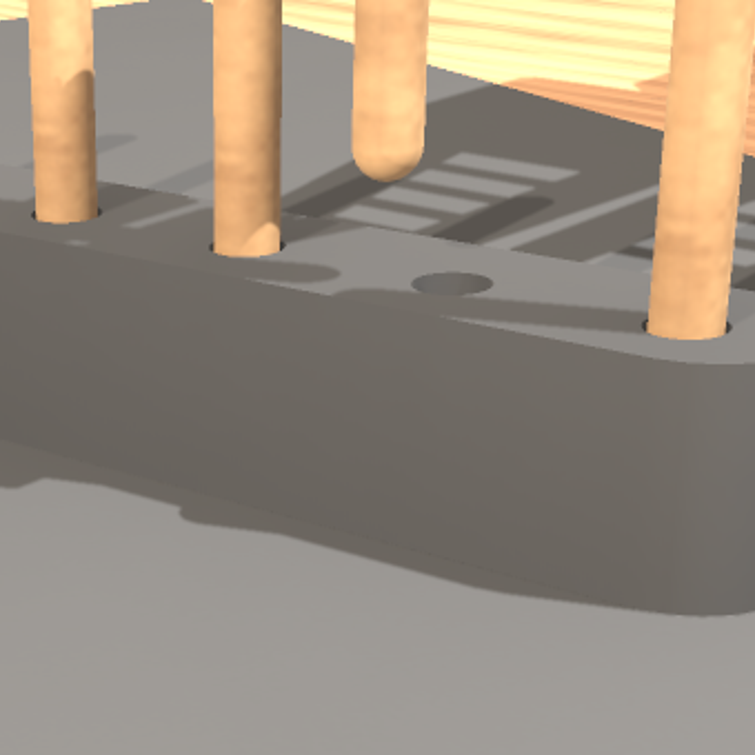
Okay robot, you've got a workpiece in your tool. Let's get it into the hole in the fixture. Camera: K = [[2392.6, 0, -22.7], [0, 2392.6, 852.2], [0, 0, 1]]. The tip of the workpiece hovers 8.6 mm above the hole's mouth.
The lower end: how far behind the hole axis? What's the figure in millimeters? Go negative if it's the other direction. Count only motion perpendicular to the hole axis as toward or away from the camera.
1.1
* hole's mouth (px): (452, 283)
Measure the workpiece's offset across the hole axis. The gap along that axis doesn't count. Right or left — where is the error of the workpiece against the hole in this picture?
Left
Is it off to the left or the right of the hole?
left
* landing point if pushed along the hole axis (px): (383, 280)
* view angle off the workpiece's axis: 76 deg
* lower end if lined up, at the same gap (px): (456, 182)
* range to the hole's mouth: 21.5 cm
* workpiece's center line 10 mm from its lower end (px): (390, 58)
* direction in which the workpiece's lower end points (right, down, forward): [0.05, 0.87, 0.49]
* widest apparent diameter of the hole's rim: 83 px
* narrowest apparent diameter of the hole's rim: 23 px
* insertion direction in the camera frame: [0.05, 0.87, 0.48]
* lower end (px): (386, 180)
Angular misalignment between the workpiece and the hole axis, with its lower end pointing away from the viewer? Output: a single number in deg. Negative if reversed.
0
